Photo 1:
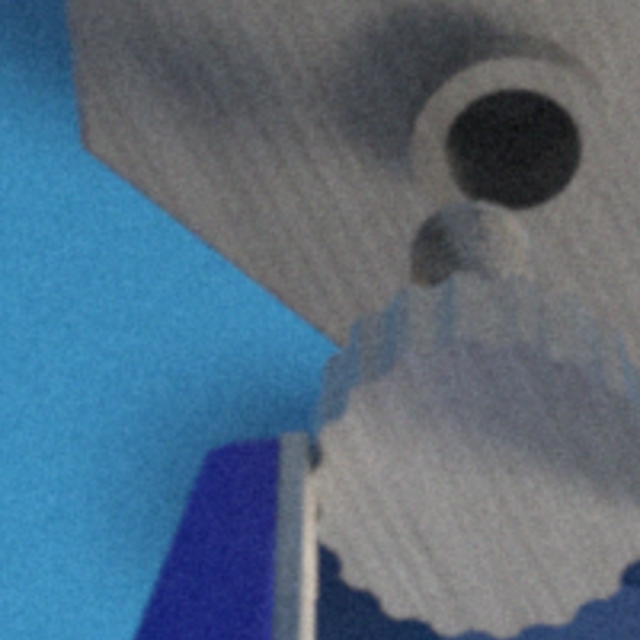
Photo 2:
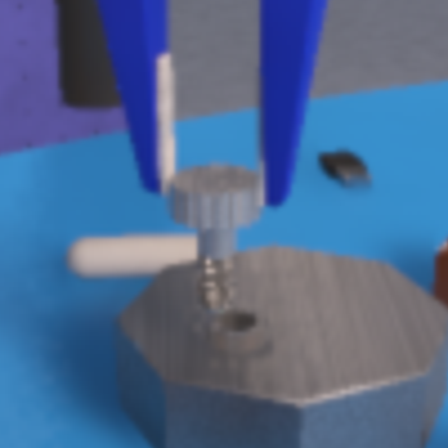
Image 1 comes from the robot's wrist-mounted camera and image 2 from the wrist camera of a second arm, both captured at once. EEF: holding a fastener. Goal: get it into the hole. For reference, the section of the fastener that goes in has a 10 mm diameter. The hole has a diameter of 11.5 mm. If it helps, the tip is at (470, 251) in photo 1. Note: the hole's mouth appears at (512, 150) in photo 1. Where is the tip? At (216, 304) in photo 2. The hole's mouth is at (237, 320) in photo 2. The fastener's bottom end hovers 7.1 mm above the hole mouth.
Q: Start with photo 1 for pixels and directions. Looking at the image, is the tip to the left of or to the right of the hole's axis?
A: Left
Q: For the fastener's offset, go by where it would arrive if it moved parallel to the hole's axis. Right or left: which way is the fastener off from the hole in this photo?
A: It's off to the left.
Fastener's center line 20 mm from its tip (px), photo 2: (215, 234)
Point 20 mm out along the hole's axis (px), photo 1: (528, 266)
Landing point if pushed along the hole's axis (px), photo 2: (216, 327)
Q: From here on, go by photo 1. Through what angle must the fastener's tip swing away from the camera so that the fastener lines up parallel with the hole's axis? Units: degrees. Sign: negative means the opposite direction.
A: -1
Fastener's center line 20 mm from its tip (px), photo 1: (478, 375)
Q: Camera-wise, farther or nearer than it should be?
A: Farther
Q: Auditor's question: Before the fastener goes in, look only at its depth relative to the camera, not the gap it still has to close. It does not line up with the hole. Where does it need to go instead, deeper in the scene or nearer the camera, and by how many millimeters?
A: Nearer the camera, 5.2 mm
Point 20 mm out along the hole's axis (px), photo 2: (237, 254)
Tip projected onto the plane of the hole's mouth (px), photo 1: (466, 211)
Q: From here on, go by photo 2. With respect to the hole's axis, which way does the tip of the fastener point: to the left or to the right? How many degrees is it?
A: 0 degrees
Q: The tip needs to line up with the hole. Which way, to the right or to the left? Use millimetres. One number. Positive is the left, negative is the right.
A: -5.7
